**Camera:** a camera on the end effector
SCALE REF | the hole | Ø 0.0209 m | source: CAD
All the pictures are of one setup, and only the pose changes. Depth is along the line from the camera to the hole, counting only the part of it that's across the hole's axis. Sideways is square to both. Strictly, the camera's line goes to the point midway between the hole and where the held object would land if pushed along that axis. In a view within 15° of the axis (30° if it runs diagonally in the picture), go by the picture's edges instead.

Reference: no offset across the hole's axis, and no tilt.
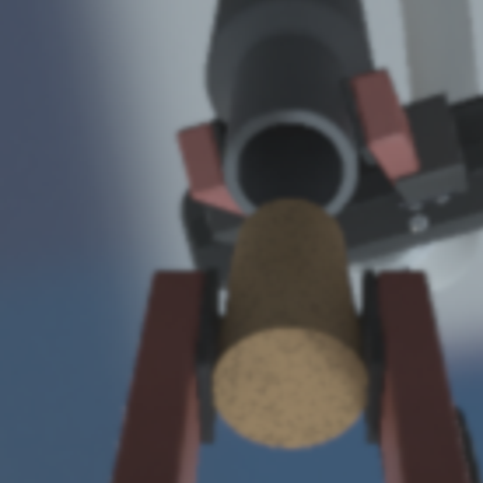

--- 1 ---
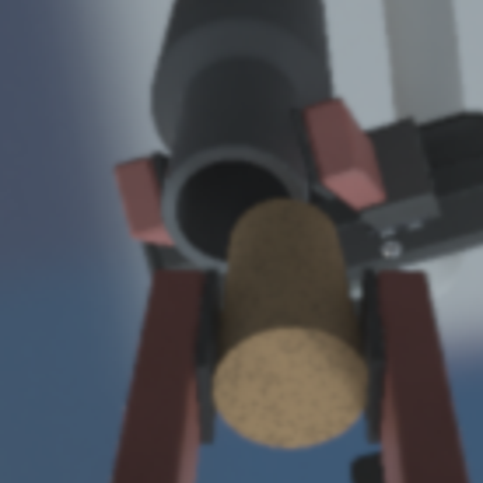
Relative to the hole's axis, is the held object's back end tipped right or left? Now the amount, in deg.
right, 1.4 deg
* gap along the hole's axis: 7.7 mm

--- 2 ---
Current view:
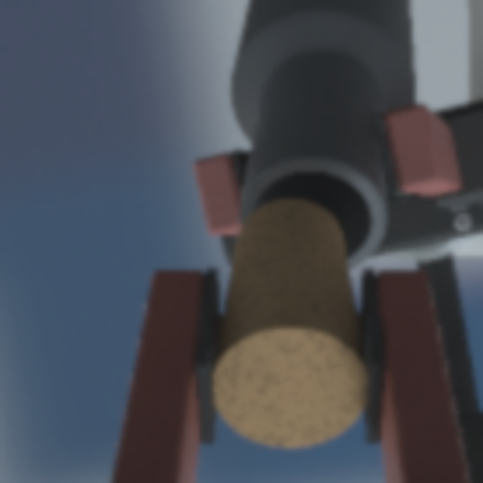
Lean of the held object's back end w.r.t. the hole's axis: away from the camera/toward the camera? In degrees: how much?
toward, 5.5 deg
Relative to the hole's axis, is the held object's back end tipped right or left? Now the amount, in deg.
right, 3.4 deg
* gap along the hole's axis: 7.5 mm

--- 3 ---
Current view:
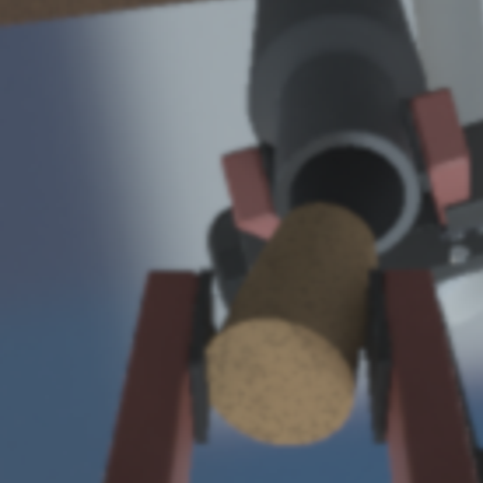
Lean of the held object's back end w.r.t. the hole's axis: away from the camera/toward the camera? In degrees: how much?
toward, 1.7 deg
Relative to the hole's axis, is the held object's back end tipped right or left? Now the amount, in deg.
left, 11.4 deg
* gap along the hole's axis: 11.1 mm

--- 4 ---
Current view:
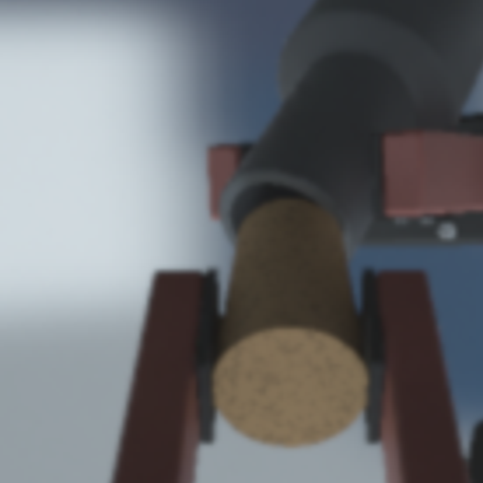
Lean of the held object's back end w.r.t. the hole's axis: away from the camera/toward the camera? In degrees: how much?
toward, 19.2 deg
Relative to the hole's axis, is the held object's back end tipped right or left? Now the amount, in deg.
right, 15.4 deg
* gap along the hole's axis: 6.2 mm

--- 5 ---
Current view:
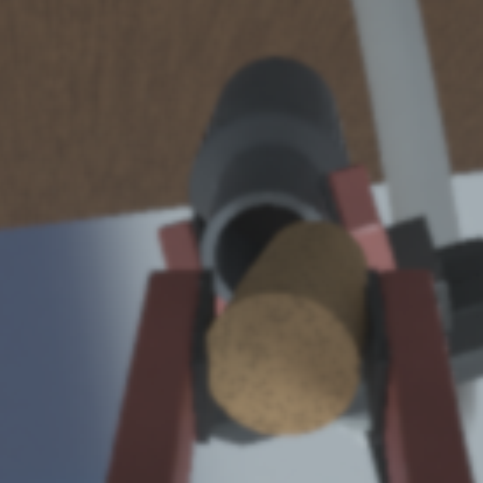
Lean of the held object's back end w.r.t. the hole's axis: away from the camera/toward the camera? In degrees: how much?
away, 0.6 deg
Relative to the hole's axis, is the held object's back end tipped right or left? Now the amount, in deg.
left, 8.8 deg
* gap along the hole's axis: 20.6 mm

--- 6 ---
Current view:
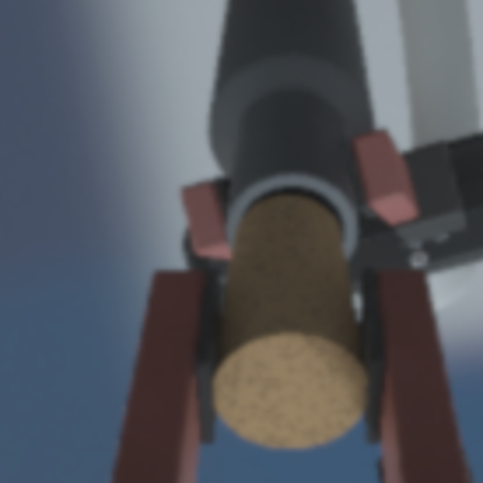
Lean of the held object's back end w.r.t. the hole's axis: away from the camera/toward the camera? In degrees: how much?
away, 2.3 deg
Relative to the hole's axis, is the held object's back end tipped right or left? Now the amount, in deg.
right, 0.8 deg
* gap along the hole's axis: 22.6 mm

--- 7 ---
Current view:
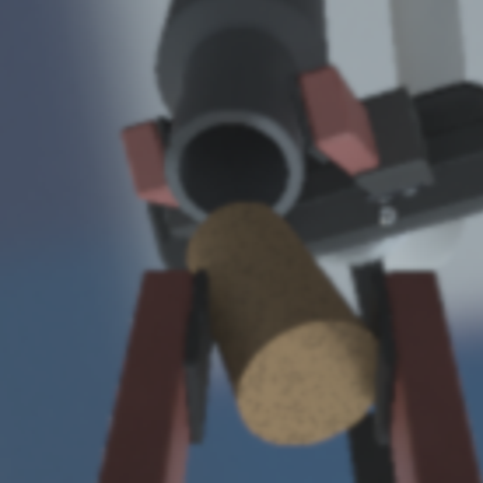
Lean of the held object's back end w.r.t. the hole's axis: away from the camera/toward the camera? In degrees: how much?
toward, 3.9 deg
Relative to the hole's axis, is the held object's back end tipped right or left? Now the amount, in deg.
right, 17.7 deg
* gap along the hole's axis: 23.1 mm
